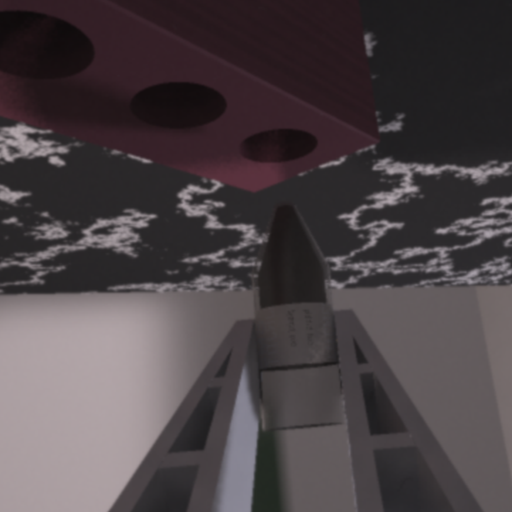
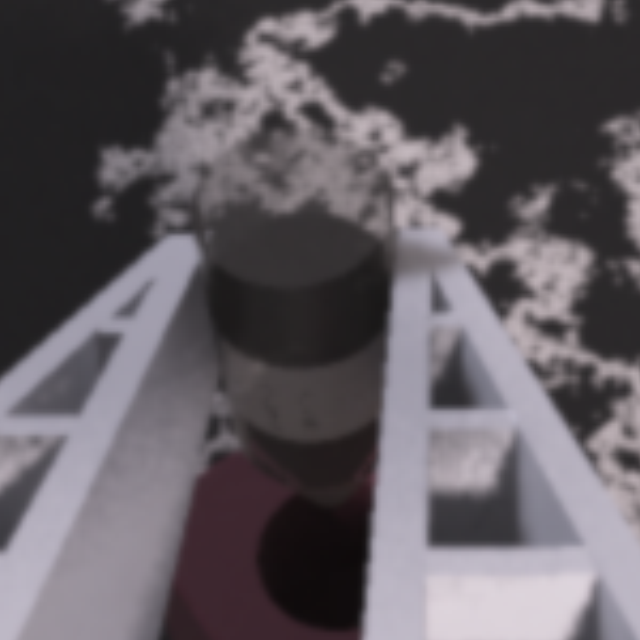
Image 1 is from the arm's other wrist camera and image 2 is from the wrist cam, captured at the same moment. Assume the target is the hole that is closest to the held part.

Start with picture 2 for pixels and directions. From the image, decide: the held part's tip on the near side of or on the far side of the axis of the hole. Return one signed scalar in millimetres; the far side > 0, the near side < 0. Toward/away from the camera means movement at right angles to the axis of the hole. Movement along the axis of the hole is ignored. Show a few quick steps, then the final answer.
Picture 2: tip at [329, 488], hole at [340, 553]
Picture 1: tip at [284, 204], hole at [278, 146]
Let g be the gap along the axis, d the offset away from picture 2's camera, and s the offset to the right in picture 2
s ≈ 0.0 mm
In picture 2 it looks 6.7 mm out along the axis: 0.46 g + 0.89 d = 6.7
In picture 1 it looks 13.0 mm out along the axis: 0.91 g + 0.4 d + 0.09 s = 13.0
Solving: g = 14.2 mm, d = 0.2 mm
Answer: 0.2
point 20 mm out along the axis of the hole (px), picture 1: [286, 228]
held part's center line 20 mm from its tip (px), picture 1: [292, 291]
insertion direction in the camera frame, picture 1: [-0.10, -0.96, 0.27]
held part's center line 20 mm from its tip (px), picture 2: [315, 386]
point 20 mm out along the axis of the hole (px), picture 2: [325, 462]
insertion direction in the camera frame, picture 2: [0.07, 0.61, 0.79]
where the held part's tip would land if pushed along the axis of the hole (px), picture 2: [339, 551]
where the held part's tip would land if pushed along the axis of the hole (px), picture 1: [278, 147]
